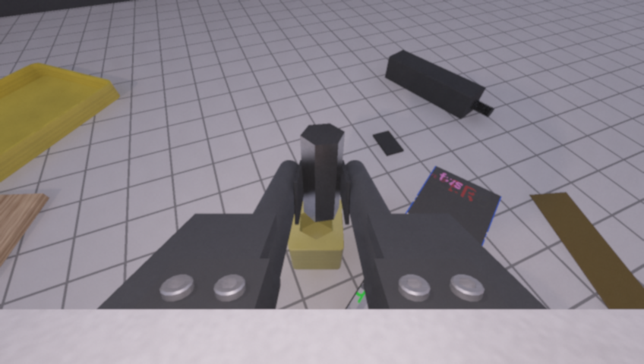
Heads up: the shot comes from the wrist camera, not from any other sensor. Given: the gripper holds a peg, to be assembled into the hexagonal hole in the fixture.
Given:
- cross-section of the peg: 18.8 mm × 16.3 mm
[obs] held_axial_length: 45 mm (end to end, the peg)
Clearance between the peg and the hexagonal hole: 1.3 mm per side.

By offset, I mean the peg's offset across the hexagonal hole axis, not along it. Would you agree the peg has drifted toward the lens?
Yes
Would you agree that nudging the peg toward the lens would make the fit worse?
Yes
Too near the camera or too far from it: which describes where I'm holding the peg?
Too near the camera.
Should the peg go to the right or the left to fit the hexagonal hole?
It should go to the left.
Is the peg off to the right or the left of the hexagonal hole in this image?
The right
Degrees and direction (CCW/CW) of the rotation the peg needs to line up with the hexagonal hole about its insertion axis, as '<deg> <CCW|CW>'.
19 CCW
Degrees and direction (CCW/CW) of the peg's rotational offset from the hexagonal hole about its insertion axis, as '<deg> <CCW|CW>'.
19 CW
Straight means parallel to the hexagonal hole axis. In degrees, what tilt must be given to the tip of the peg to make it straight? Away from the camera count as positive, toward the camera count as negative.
+11°
